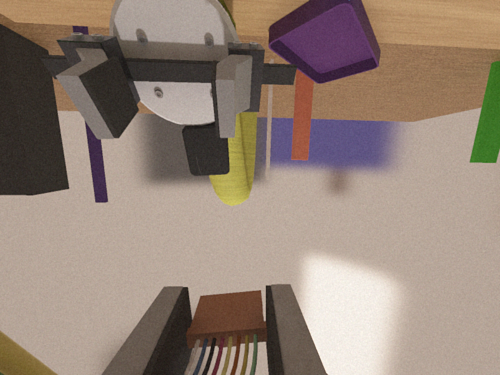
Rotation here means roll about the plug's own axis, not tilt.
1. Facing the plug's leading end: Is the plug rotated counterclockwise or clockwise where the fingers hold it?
clockwise

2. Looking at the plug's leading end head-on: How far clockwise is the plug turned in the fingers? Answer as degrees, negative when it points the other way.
5

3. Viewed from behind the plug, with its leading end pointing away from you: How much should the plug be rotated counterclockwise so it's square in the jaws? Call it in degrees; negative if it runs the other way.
-5
